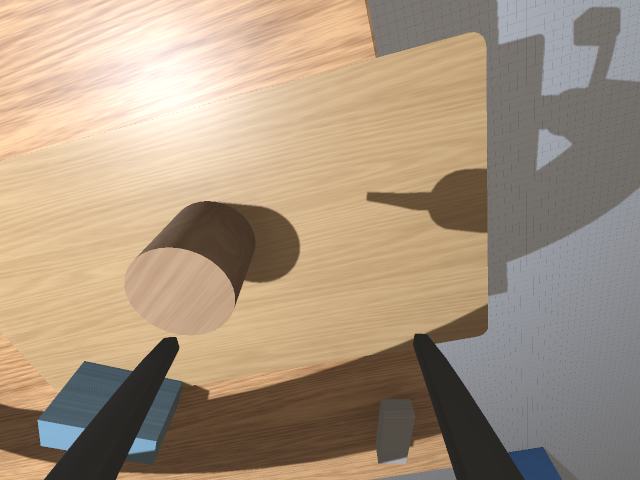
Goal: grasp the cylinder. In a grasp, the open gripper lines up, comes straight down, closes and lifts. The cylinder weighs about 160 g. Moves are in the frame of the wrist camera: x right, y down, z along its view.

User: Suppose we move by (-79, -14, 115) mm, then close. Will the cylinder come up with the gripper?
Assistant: Yes.

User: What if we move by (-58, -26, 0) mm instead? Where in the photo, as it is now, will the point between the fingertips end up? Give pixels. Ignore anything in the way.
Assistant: (123, 262)

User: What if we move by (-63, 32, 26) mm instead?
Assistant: (148, 398)

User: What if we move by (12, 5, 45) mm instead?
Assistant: (328, 322)

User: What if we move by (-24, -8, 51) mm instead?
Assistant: (253, 292)

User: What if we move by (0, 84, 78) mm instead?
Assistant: (305, 445)

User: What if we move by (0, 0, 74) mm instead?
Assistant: (305, 300)

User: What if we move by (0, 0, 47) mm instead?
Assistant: (302, 310)
